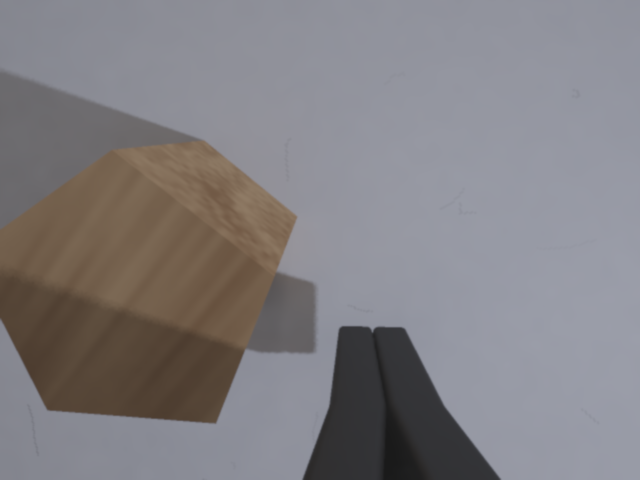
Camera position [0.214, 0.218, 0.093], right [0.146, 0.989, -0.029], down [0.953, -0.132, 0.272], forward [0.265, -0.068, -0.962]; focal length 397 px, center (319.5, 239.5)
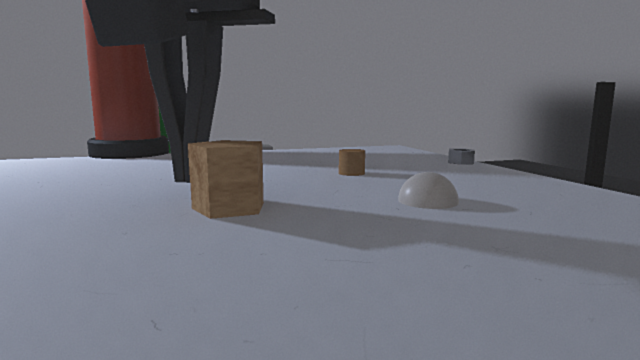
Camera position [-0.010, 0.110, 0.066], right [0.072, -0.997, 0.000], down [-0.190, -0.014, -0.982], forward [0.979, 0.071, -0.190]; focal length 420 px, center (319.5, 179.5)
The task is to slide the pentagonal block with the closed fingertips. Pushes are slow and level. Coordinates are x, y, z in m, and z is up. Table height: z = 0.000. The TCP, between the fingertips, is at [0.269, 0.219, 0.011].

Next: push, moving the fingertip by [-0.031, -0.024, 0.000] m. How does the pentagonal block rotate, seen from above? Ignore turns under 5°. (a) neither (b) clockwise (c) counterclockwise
c

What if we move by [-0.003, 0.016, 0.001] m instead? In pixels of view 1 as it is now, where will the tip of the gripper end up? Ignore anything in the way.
[439, 347]
